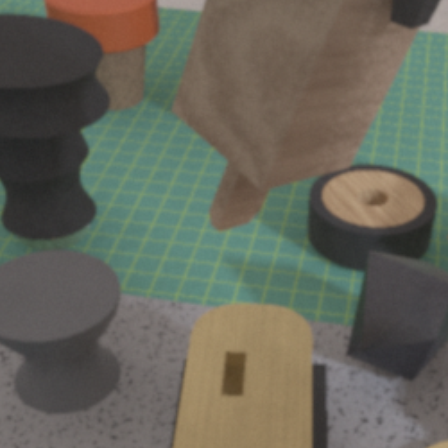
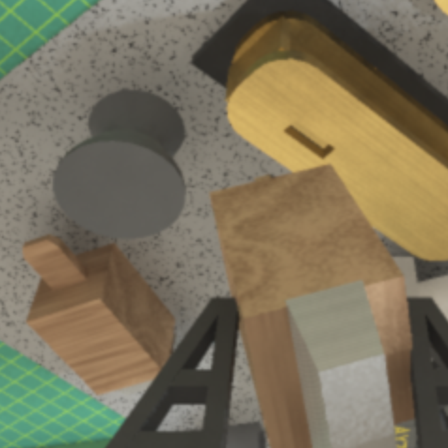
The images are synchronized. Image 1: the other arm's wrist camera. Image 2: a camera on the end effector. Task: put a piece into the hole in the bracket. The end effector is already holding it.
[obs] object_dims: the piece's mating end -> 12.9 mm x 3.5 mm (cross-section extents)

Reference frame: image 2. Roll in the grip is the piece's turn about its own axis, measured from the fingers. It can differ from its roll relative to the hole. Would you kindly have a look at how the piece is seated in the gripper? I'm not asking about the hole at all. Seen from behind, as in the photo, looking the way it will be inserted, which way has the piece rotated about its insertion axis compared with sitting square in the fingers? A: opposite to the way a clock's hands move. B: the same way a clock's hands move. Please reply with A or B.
A
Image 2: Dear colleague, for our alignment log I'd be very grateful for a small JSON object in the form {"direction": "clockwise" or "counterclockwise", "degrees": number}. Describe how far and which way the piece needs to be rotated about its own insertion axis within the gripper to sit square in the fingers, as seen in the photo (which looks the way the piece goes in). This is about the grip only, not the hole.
{"direction": "clockwise", "degrees": 8}
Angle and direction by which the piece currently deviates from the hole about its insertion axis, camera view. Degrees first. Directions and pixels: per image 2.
41° clockwise
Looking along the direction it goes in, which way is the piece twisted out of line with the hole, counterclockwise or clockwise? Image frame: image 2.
It's twisted 41° clockwise out of line.
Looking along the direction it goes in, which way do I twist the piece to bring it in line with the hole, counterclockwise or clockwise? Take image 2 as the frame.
Twist it 41° counterclockwise.
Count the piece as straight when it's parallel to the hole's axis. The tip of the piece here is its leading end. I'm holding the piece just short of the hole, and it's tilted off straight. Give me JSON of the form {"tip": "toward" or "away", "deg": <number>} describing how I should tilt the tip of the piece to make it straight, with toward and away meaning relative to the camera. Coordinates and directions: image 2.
{"tip": "toward", "deg": 16}
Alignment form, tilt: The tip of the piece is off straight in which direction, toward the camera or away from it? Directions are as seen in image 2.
The tip is off straight by 16° away from the camera.
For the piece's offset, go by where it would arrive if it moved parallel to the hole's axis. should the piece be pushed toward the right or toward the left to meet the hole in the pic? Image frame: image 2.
toward the right
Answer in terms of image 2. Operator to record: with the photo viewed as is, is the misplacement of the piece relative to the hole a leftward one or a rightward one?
Leftward
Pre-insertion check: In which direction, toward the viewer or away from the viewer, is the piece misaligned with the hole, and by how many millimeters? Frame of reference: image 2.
Toward the viewer, 8.1 mm
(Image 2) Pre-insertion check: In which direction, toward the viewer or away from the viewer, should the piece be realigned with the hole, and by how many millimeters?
Away from the viewer, 8.1 mm
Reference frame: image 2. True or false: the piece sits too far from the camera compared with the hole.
False
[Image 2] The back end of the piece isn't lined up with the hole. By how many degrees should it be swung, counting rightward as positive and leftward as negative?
-12°
